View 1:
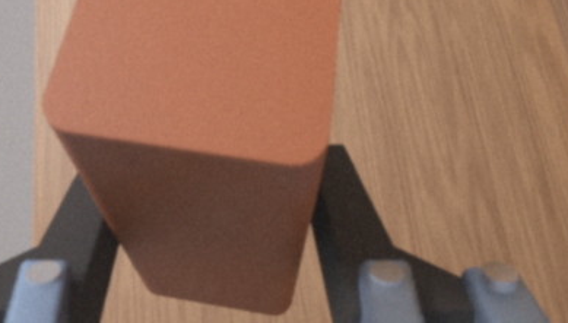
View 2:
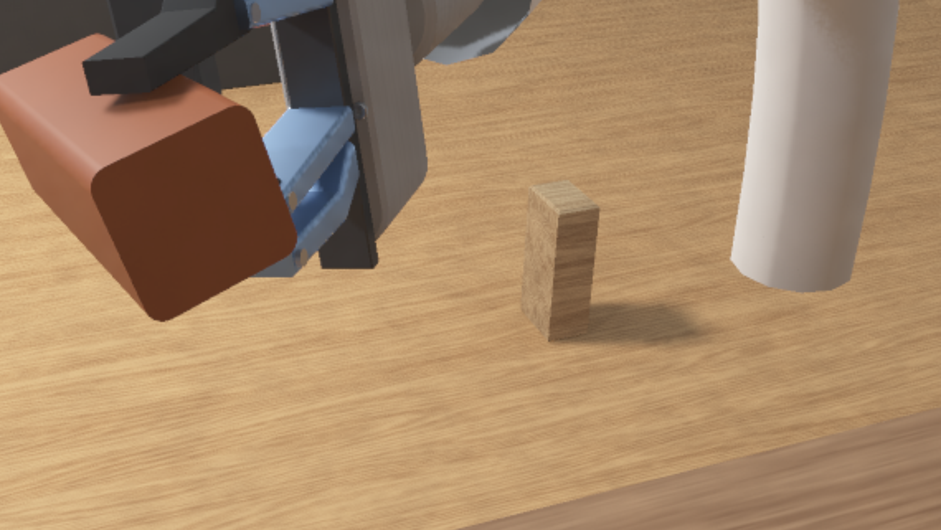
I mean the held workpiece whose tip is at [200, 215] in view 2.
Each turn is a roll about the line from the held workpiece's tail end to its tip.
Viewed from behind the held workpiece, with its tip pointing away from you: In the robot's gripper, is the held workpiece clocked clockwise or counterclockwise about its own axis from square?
clockwise
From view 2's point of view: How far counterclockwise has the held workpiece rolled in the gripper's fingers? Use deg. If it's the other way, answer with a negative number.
10
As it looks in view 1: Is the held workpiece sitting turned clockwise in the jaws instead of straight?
yes
